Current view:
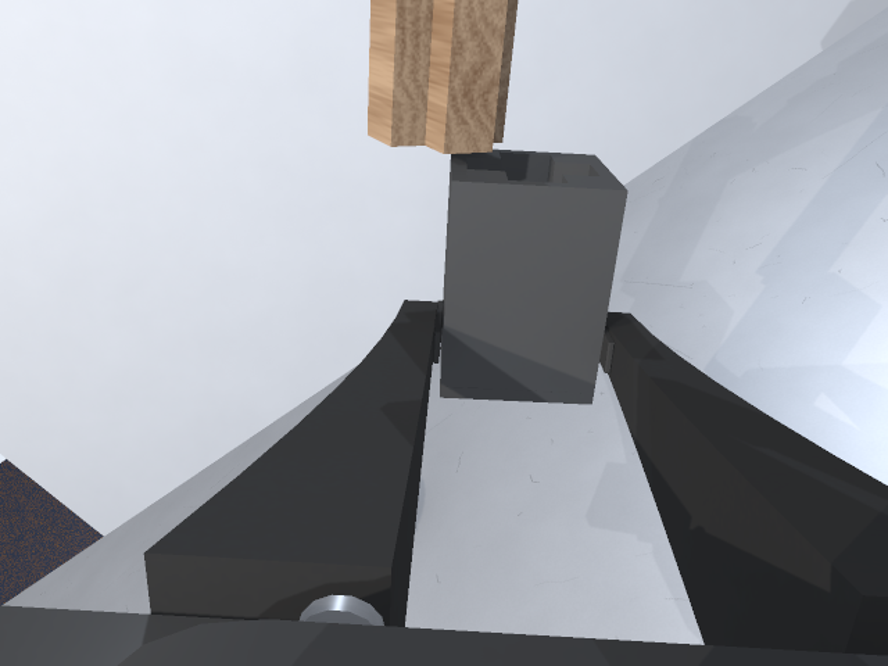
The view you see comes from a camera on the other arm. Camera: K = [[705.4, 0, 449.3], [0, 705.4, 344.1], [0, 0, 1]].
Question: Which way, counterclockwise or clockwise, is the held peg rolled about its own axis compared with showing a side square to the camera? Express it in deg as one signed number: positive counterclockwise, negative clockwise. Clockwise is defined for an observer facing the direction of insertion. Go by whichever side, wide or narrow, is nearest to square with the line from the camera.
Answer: 29.6
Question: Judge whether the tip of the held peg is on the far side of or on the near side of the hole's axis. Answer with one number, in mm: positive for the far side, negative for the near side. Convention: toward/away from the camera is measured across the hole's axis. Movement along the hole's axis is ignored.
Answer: 3.5
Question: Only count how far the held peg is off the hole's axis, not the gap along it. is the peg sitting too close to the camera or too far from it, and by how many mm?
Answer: too far from the camera, 3.5 mm
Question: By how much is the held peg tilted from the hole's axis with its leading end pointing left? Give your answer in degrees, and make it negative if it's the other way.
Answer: 1.3
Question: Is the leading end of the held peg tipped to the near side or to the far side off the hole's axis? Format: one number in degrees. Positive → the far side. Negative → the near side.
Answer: 0.6
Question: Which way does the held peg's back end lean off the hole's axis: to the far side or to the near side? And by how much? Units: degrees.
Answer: near side, 0.6 degrees
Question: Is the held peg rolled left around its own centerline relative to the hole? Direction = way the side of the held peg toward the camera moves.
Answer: no
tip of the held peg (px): (435, 139)
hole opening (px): (530, 166)
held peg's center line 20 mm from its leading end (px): (444, 11)
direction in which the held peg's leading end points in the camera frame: [-0.08, 0.89, 0.45]
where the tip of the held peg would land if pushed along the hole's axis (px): (435, 155)
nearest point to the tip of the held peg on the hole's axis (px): (532, 149)
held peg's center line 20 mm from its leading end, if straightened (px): (441, 10)
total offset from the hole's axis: 16.9 mm
